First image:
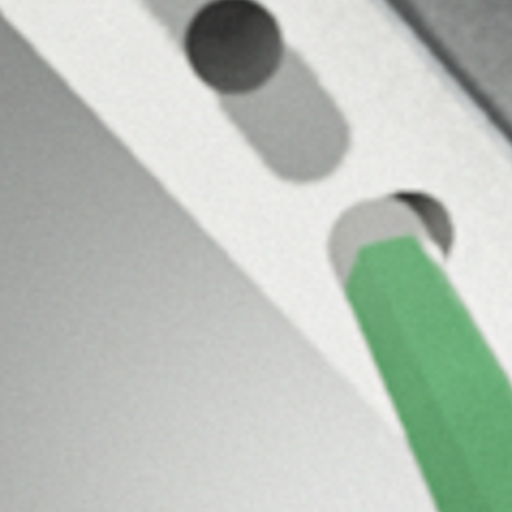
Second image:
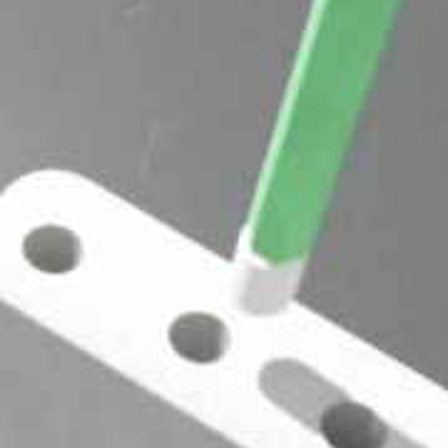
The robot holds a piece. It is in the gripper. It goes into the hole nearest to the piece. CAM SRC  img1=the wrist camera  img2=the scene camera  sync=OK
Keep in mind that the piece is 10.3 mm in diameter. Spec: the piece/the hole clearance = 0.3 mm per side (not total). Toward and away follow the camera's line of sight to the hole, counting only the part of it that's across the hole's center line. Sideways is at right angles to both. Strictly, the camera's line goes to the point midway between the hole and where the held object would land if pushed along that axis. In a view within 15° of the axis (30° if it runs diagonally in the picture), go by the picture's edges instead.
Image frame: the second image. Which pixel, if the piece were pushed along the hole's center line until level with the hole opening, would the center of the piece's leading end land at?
(238, 348)

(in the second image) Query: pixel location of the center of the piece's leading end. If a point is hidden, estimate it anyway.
(258, 295)

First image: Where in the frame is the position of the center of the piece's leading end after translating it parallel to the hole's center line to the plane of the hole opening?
(356, 208)

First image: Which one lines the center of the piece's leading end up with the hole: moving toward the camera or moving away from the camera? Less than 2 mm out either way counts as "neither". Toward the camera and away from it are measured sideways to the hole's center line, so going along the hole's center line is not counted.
away

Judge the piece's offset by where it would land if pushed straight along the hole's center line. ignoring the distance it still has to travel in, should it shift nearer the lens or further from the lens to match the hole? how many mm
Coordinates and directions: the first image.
further from the lens, 5.6 mm

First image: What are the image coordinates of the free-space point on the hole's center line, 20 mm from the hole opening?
(436, 288)

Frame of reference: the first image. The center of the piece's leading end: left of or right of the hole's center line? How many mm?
3.4 mm left

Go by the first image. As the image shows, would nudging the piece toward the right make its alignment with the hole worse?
No

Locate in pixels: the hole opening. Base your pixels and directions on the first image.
(406, 236)

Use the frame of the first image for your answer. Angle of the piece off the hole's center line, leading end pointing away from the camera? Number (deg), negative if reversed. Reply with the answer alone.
-2

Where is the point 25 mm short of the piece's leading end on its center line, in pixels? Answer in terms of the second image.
(295, 185)

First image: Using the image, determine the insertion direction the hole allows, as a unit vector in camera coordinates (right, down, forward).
[-0.01, -0.33, 0.94]

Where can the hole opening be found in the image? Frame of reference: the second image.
(200, 337)

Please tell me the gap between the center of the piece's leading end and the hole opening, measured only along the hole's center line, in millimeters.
13.9

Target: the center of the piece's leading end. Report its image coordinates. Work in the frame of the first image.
(373, 242)

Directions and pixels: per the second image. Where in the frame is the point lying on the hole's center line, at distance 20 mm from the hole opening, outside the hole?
(226, 259)

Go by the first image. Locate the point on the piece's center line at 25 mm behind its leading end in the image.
(414, 321)
